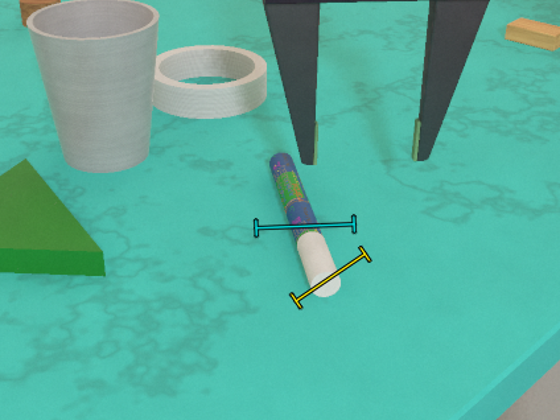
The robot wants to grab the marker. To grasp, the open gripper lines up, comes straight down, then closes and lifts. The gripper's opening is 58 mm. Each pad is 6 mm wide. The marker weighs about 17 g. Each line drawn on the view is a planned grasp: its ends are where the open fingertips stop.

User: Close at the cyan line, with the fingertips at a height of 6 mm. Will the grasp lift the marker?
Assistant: Yes.
